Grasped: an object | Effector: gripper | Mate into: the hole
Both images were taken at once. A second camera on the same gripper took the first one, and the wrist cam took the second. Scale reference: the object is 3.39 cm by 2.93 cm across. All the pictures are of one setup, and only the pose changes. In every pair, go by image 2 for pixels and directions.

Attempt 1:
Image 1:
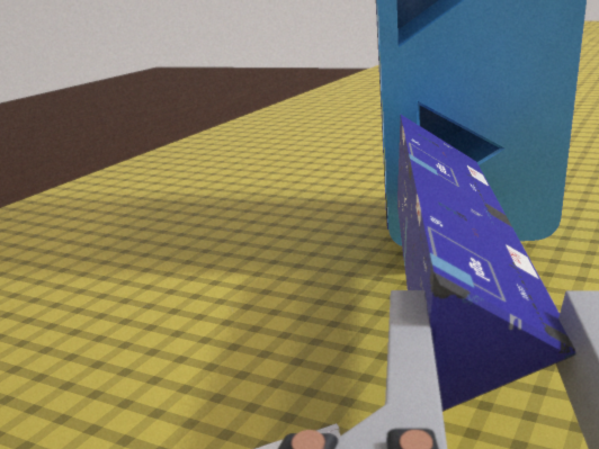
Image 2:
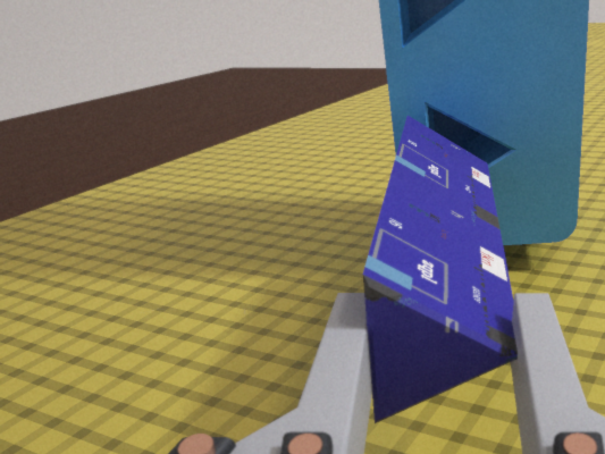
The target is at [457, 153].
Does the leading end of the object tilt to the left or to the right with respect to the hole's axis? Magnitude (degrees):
0°
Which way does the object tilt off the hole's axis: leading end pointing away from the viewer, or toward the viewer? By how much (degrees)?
0°
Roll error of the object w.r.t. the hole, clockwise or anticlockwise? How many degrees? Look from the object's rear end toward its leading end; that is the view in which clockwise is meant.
clockwise, 4°
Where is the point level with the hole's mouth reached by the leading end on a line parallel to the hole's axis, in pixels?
[435, 160]

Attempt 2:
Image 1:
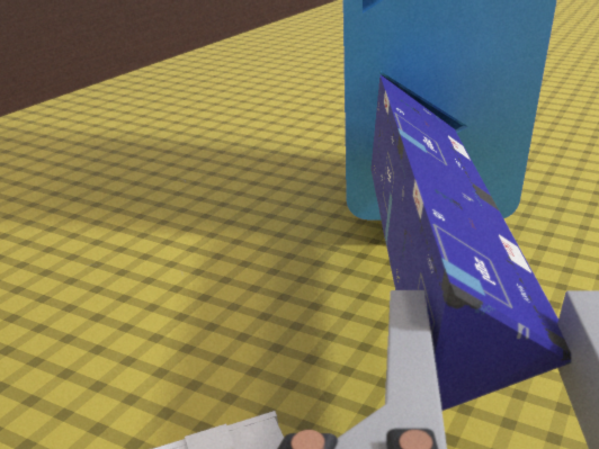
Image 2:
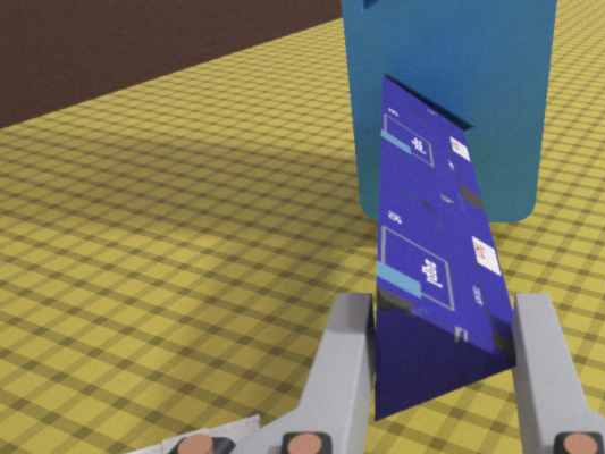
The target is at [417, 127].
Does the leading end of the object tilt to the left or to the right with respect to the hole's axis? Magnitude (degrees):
left, 4°
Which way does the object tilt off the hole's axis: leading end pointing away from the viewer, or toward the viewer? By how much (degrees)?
away, 1°
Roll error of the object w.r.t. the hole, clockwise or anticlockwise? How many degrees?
clockwise, 5°
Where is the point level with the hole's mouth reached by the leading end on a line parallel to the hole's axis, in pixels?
[409, 124]

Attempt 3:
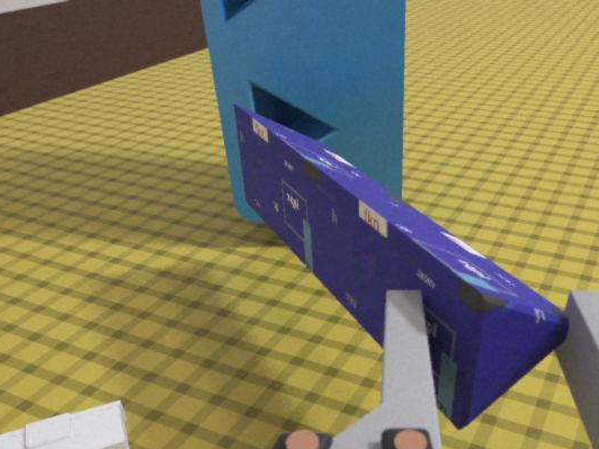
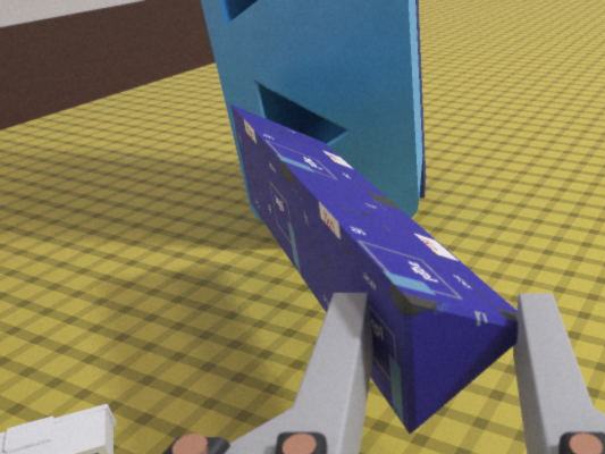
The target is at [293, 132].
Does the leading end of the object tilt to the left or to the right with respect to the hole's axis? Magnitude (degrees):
left, 28°
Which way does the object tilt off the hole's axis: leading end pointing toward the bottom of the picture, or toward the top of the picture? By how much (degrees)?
down, 1°
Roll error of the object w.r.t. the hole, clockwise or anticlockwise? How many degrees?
clockwise, 1°
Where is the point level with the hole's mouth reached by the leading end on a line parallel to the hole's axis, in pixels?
[284, 126]

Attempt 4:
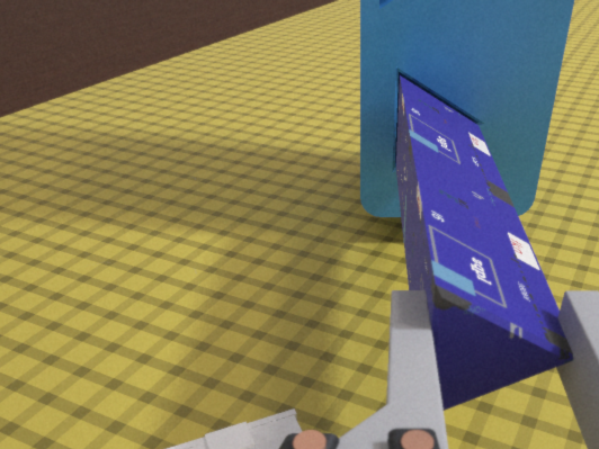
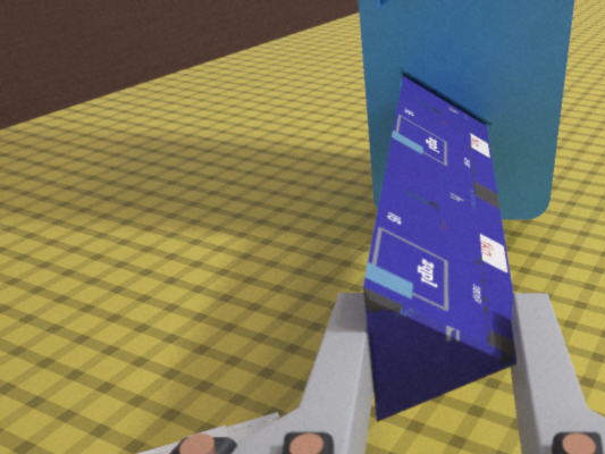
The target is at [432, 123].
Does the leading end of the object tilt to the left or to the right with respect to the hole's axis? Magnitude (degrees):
0°
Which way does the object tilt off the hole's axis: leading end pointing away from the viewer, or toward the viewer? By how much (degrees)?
0°
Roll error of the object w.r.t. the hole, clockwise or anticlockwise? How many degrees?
0°
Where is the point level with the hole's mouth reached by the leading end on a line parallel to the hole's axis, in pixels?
[432, 123]

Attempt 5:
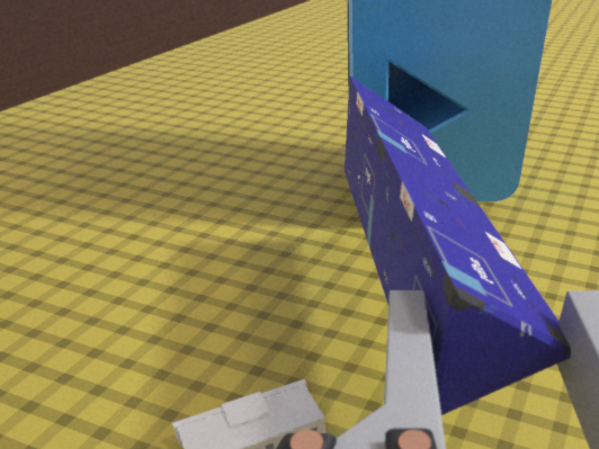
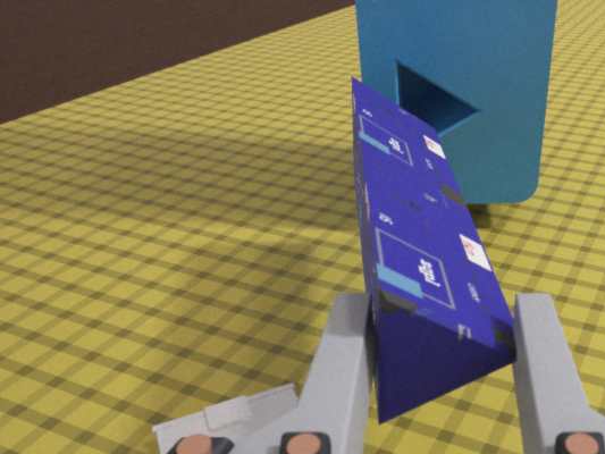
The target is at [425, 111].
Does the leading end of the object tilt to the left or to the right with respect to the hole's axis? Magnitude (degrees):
left, 6°
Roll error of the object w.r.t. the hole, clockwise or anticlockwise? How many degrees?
clockwise, 4°
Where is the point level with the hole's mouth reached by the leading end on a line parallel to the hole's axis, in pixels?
[381, 111]

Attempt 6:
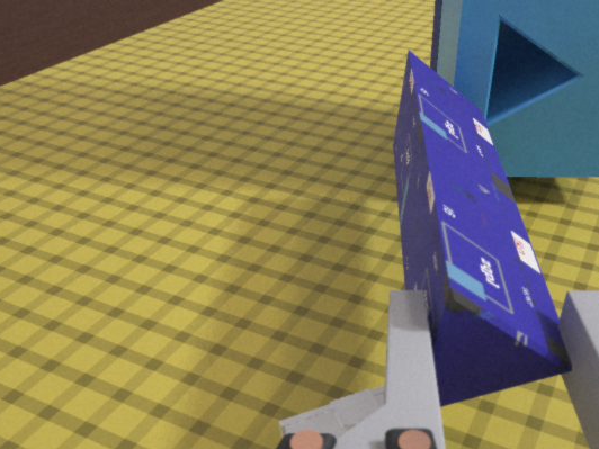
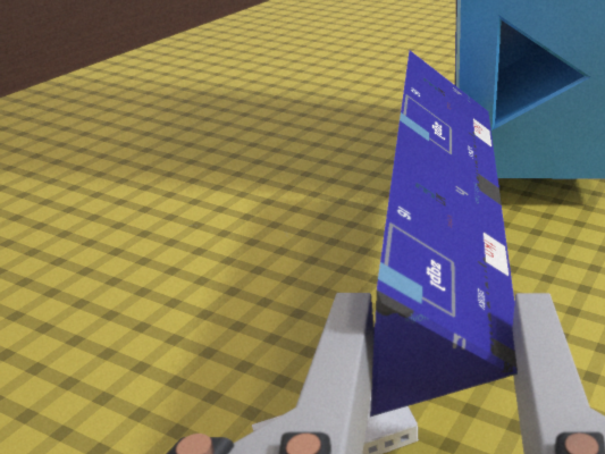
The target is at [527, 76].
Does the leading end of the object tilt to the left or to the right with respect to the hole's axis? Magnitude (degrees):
0°
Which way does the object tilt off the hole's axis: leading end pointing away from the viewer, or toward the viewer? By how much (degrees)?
0°
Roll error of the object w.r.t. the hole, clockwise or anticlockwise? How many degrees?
clockwise, 7°
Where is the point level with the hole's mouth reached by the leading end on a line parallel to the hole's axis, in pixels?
[433, 101]
